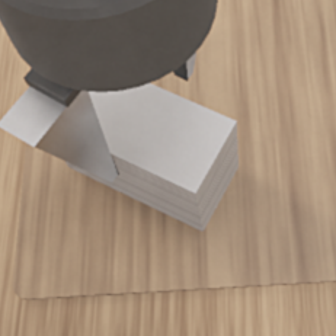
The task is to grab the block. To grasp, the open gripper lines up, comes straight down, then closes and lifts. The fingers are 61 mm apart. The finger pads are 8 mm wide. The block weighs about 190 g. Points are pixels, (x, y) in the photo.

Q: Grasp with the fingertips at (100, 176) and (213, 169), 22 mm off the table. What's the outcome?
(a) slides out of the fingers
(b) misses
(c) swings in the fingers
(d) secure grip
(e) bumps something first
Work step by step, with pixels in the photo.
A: Way in: a finger hits the block at (211, 133).
Answer: e
